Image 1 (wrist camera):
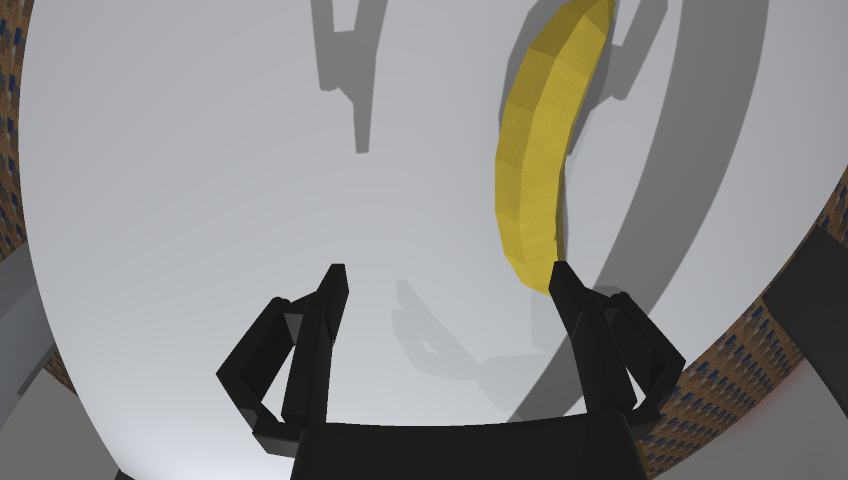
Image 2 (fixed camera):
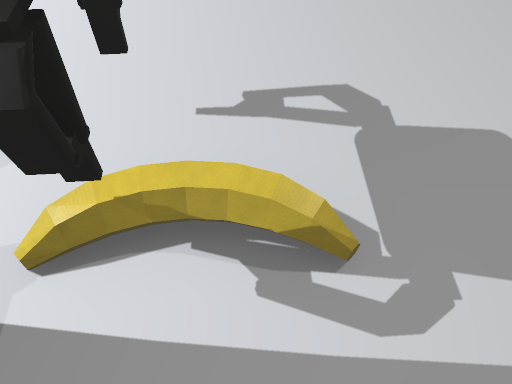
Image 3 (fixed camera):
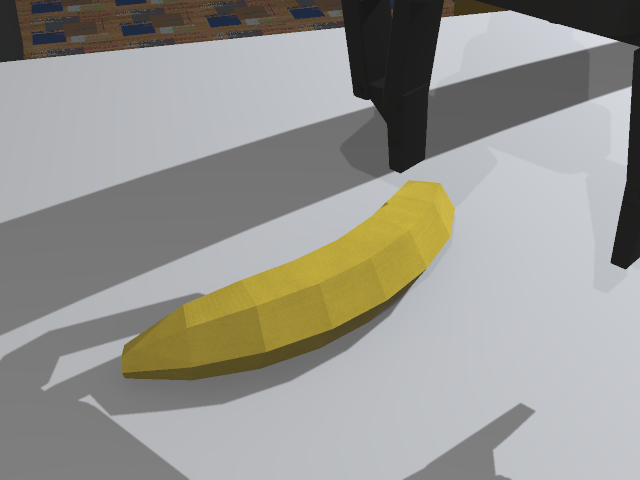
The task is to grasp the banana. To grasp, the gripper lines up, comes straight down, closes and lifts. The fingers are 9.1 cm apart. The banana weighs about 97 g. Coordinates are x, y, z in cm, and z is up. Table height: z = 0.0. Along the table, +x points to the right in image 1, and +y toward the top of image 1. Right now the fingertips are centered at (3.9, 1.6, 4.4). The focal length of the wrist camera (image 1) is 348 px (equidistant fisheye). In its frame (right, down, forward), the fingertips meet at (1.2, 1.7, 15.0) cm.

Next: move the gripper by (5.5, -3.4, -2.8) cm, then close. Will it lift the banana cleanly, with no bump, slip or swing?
No
